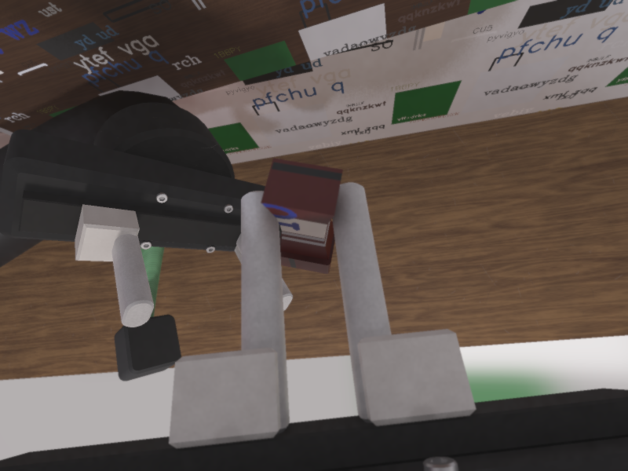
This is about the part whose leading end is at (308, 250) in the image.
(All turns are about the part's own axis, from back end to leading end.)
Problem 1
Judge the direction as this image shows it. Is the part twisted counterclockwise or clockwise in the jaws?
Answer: clockwise
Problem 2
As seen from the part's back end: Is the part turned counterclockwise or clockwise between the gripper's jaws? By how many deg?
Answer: 17° clockwise
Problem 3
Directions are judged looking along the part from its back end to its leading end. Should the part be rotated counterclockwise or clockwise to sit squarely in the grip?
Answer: counterclockwise
